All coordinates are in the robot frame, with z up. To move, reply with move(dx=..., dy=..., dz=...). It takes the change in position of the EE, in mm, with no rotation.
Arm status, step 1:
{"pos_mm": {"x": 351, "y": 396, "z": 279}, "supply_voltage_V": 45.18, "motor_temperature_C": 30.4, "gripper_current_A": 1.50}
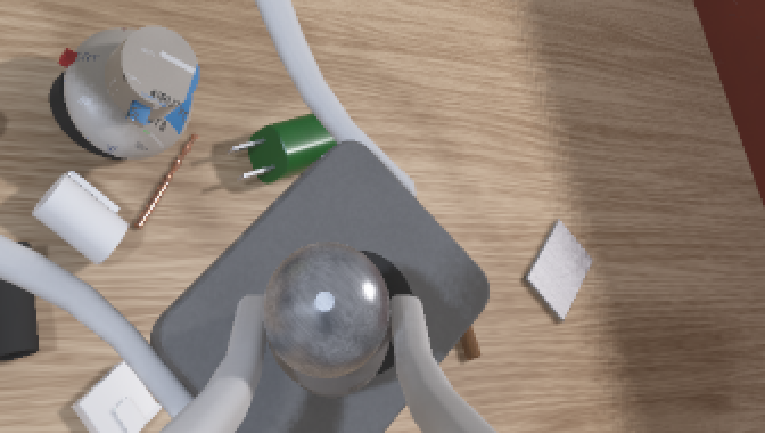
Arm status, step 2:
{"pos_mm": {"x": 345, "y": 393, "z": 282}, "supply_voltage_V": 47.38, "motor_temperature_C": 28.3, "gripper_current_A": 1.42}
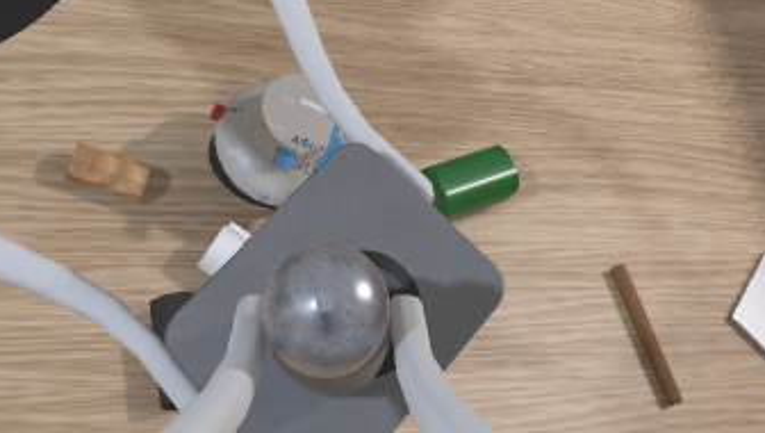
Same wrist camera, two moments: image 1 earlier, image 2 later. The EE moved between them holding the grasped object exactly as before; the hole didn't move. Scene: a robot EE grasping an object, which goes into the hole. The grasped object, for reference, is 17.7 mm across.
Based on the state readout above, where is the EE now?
{"x": 345, "y": 393, "z": 282}
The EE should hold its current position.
move(dx=0, dy=0, dz=0)
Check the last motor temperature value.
28.3 C
